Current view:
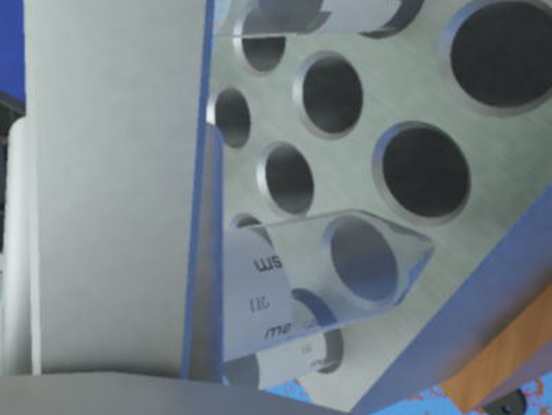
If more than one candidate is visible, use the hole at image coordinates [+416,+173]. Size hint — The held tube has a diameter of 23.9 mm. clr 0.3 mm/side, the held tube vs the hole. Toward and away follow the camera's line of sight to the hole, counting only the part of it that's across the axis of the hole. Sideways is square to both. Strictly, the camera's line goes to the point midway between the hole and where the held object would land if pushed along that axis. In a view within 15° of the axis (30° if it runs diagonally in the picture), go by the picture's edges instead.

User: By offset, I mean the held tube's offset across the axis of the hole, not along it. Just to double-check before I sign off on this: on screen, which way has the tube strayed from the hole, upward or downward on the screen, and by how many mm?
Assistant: Downward, 17.6 mm
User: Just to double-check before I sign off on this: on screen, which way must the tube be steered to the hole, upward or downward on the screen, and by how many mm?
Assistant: Upward, 17.6 mm
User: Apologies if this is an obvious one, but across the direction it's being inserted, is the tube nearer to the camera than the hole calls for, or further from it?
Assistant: nearer
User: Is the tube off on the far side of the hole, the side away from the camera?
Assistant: No
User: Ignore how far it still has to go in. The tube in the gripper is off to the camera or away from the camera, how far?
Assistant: To the camera, 2.3 mm.
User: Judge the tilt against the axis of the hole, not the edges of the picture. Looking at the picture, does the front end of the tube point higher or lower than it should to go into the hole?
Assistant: lower
